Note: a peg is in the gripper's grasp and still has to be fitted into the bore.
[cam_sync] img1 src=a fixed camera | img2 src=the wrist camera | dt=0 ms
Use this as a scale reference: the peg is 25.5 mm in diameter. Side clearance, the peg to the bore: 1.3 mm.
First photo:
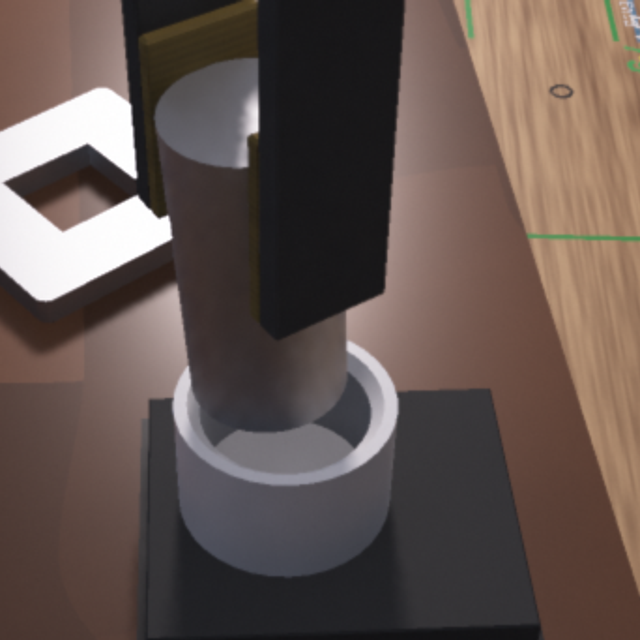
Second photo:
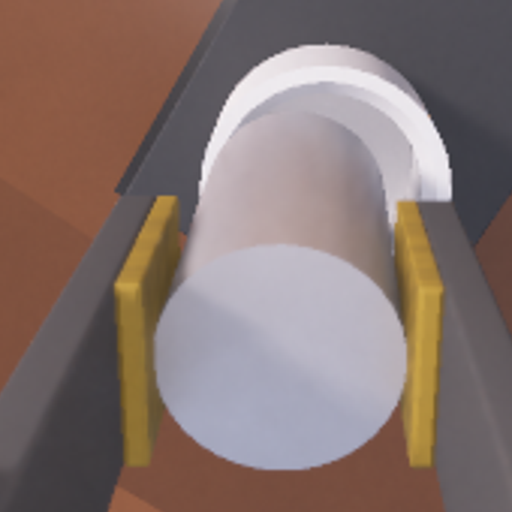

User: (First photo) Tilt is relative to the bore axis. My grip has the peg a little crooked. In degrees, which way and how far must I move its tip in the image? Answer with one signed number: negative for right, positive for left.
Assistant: 3.4°
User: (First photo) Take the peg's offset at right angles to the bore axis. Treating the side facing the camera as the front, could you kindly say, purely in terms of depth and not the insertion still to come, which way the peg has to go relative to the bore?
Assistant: Toward the front
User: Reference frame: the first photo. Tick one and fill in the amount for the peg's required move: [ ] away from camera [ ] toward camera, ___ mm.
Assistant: Toward camera, 3.5 mm
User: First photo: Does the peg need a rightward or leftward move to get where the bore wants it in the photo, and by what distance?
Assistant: Rightward, 2.7 mm
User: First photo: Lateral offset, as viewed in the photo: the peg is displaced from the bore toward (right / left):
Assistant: Left
